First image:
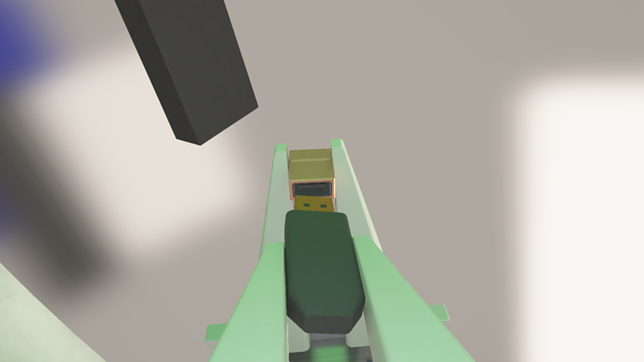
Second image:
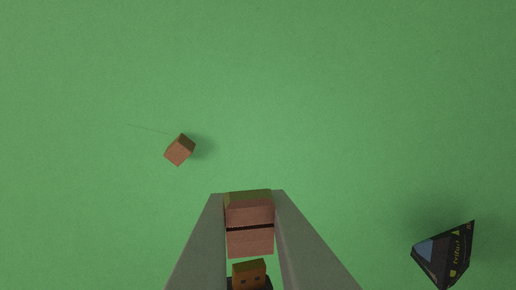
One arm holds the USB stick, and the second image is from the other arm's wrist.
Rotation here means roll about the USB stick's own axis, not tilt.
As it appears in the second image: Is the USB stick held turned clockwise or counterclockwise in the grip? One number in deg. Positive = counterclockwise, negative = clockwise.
9
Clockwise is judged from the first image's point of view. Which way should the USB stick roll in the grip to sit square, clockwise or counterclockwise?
Counterclockwise
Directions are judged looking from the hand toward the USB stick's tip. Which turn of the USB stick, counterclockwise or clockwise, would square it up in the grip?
Counterclockwise
